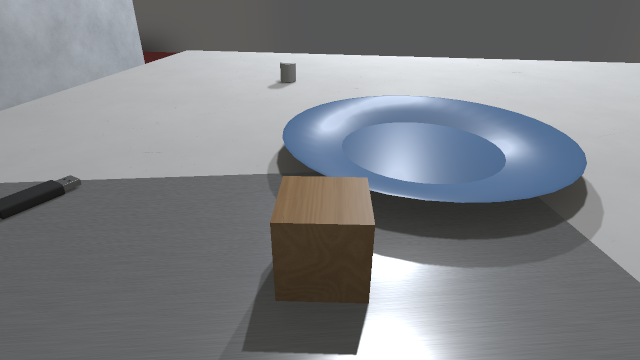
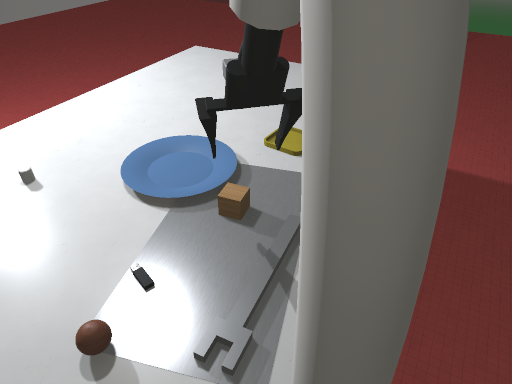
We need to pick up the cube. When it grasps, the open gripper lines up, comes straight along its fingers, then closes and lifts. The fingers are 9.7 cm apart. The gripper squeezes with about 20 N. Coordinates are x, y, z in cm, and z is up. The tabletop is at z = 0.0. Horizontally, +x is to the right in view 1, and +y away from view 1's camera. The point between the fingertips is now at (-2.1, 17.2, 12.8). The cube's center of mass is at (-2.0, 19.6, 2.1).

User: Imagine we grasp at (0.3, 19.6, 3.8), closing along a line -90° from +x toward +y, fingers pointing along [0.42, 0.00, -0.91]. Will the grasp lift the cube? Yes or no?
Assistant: No
